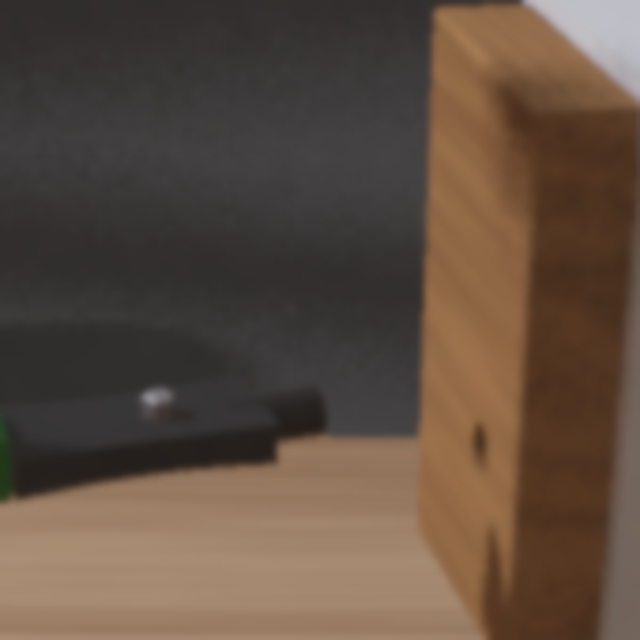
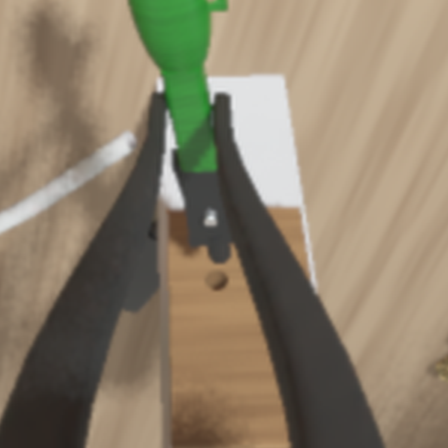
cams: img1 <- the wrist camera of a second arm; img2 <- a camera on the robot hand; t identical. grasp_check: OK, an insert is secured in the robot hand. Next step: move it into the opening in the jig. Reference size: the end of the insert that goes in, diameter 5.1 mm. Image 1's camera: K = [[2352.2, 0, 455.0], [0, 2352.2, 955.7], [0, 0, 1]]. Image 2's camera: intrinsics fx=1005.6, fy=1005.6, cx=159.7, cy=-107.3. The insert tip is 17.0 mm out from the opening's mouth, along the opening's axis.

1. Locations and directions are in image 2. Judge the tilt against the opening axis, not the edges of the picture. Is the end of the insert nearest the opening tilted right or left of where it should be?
right

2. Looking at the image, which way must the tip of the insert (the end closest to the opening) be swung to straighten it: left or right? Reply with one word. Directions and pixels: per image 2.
left

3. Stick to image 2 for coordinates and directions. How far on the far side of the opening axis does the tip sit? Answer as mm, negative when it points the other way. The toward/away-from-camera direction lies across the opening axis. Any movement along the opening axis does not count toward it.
-5.4

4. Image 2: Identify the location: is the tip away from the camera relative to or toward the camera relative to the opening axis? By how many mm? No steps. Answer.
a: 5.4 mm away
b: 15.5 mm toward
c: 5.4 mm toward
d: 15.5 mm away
c

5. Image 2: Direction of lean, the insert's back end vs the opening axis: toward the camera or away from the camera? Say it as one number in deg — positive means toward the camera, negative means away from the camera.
1

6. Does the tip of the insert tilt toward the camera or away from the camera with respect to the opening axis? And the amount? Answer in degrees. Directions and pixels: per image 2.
1 deg away

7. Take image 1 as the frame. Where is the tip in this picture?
x=318, y=410

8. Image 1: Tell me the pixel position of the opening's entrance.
x=480, y=448

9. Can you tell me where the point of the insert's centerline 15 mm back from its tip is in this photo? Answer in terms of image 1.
x=173, y=430

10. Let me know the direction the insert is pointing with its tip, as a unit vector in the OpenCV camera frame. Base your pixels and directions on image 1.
[0.91, -0.21, 0.35]

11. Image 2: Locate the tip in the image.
x=220, y=254

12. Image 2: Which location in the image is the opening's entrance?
x=216, y=280

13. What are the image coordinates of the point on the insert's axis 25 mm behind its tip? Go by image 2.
x=204, y=179

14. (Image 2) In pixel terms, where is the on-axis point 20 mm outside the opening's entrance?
x=216, y=224

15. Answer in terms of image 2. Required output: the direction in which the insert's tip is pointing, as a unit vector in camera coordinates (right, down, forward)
[0.15, 0.81, 0.57]

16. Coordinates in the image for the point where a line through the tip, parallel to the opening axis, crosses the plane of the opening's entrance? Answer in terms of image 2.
x=219, y=301

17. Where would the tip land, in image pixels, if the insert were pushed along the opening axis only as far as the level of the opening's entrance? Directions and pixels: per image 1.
x=481, y=396
